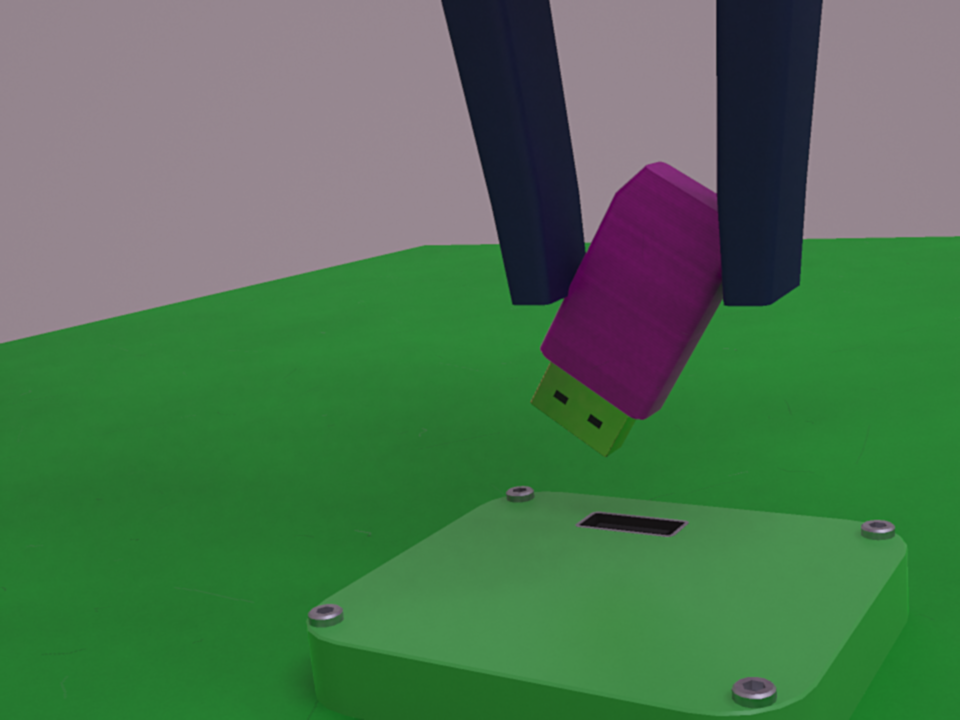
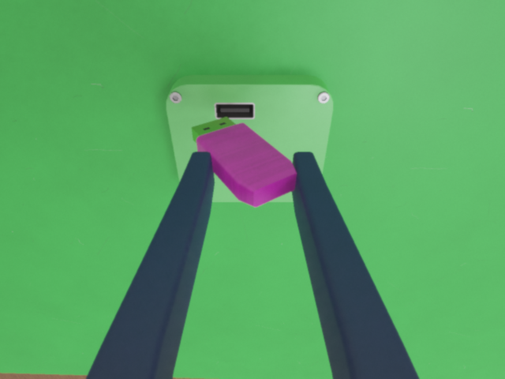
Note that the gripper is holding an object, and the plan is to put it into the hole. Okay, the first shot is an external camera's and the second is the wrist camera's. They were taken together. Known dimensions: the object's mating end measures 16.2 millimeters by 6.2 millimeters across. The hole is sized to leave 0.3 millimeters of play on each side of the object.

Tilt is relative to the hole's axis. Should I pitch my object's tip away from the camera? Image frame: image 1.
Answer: No.

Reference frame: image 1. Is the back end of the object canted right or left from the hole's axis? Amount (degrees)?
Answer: right, 28.2 degrees

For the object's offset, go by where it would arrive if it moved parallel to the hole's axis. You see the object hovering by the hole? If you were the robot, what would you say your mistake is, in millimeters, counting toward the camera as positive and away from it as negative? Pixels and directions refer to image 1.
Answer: -5 mm

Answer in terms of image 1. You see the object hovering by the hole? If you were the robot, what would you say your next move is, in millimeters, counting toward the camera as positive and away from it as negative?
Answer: +5 mm
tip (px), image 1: (575, 425)
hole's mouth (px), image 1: (631, 524)
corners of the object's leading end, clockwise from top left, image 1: (529, 403), (546, 394), (621, 447), (605, 458)
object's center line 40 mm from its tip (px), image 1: (680, 224)
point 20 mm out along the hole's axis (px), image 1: (623, 408)
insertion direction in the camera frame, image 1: [0.09, 0.98, 0.20]
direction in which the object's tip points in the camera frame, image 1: [-0.37, 0.80, 0.47]
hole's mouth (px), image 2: (234, 111)
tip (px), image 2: (210, 128)
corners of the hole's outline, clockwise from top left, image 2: (215, 104), (253, 104), (253, 117), (216, 117)
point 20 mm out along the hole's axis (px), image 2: (232, 133)
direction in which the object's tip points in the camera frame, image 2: [-0.54, -0.54, 0.64]
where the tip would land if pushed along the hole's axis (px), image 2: (213, 109)
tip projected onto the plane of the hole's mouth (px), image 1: (582, 517)

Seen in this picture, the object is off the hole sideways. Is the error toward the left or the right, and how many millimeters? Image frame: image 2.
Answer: Toward the left, 9 mm
